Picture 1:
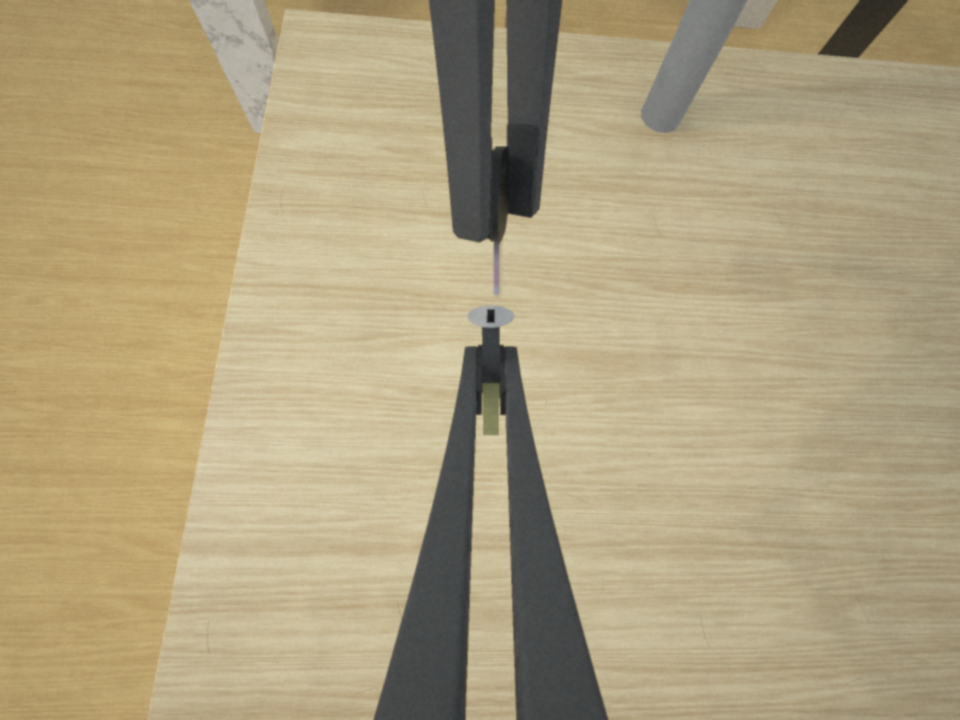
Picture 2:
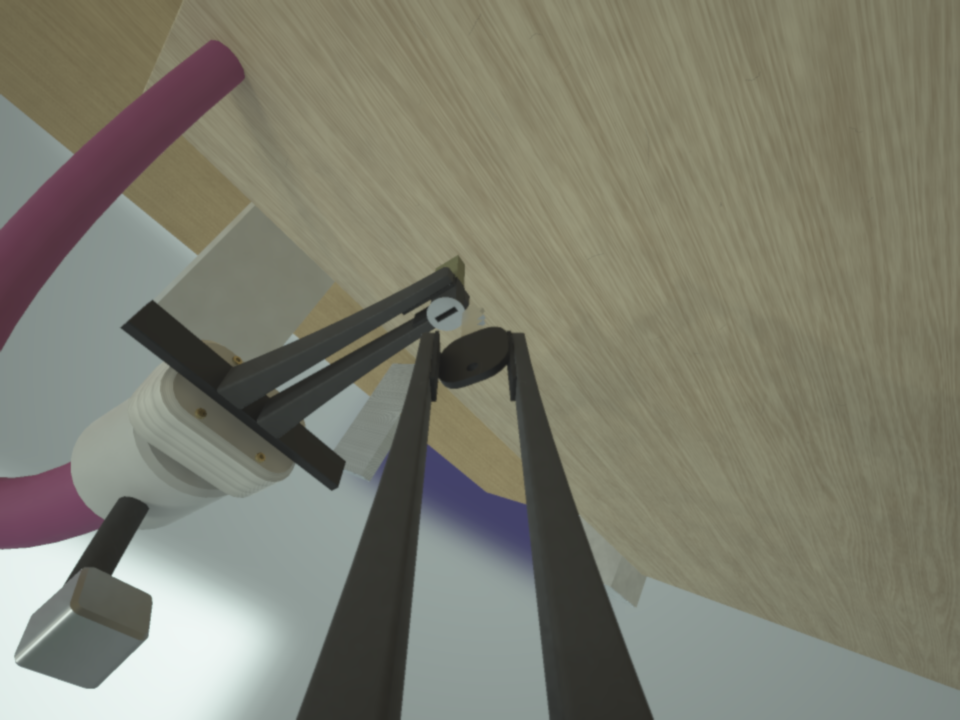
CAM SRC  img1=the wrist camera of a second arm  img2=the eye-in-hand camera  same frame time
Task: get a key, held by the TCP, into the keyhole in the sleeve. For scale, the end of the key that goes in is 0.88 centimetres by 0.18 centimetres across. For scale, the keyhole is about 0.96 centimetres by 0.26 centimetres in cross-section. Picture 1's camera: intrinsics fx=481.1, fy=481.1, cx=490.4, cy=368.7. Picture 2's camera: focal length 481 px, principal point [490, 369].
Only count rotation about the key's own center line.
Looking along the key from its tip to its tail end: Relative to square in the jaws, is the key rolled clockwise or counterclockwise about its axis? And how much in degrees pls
Clockwise, 24 degrees
